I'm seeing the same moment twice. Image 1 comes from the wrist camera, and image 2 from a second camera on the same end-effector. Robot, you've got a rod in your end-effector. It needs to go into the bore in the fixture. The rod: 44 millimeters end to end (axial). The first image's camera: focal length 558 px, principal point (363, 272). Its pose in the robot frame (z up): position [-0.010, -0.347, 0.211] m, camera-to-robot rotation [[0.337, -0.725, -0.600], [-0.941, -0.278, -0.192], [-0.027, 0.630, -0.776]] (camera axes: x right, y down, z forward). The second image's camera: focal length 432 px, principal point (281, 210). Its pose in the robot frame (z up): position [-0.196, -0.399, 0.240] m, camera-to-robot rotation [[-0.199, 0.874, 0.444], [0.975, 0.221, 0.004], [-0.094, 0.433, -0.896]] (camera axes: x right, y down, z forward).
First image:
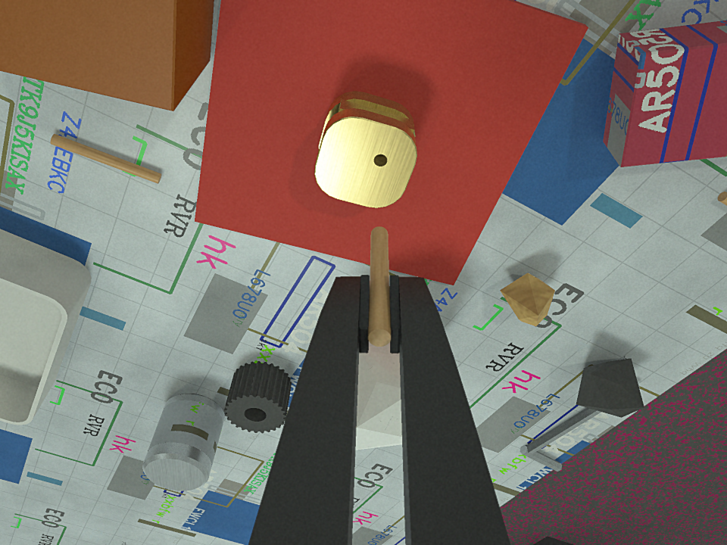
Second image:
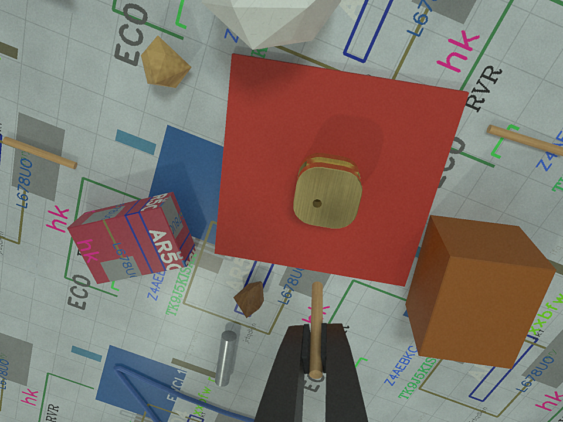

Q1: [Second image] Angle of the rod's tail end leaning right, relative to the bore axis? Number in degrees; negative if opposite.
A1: 1
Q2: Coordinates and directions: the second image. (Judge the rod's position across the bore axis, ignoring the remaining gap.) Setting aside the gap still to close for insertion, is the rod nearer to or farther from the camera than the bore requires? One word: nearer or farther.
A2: farther
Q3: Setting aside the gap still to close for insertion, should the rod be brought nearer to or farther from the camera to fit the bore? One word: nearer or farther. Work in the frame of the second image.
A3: nearer
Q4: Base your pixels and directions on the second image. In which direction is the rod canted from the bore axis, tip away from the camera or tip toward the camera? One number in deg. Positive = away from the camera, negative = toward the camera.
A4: -7
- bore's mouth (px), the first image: (380, 160)
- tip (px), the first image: (379, 234)
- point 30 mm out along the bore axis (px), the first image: (380, 204)
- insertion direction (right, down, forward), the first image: [0.03, -0.63, 0.78]
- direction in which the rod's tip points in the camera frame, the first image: [0.02, -0.53, 0.84]
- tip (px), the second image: (317, 285)
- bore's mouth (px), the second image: (317, 203)
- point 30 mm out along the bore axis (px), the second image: (315, 229)
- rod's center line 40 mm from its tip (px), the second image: (316, 364)
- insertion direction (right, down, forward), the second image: [0.09, -0.43, 0.90]
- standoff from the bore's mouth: 61.0 mm
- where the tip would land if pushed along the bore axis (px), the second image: (319, 220)
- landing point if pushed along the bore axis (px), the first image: (380, 134)
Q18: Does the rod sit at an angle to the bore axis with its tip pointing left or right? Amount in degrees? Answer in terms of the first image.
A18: 0°
